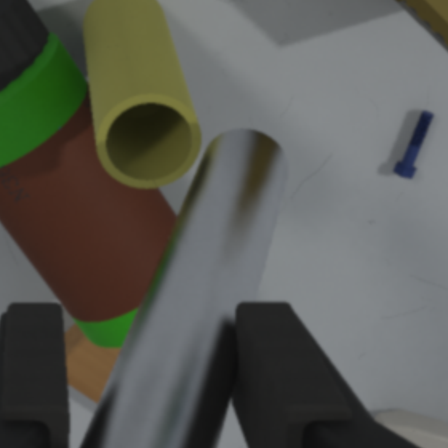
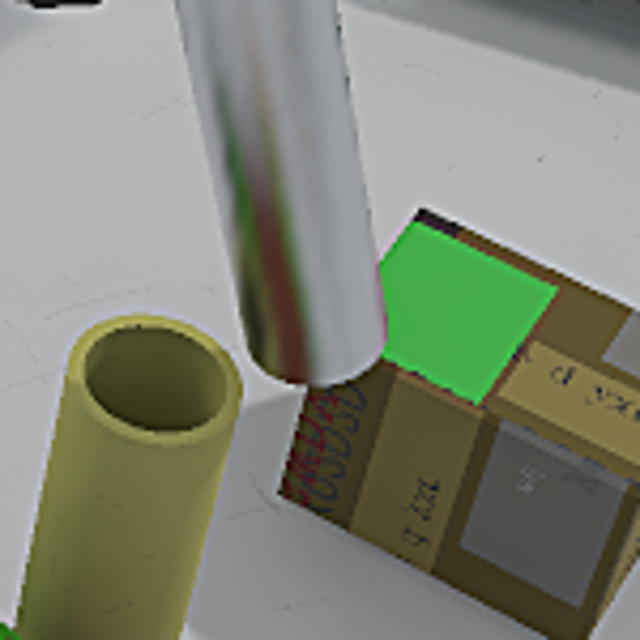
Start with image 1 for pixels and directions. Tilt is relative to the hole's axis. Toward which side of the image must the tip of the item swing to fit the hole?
Left

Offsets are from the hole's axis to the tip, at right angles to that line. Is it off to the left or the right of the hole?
right

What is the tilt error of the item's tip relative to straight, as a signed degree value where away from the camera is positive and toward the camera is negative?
+6°

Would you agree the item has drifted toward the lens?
No

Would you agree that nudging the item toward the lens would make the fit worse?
No
